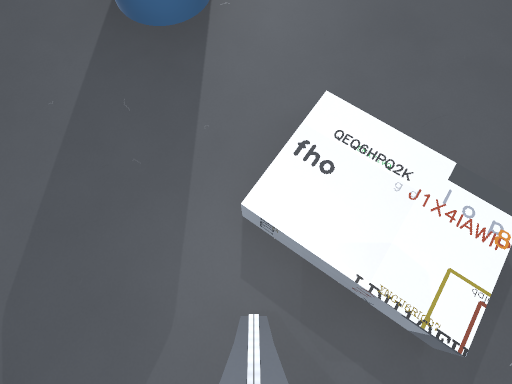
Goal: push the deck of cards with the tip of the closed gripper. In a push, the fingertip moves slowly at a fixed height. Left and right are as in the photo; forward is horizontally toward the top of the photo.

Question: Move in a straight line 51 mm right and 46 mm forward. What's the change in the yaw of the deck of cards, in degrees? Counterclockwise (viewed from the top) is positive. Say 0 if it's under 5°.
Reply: 0
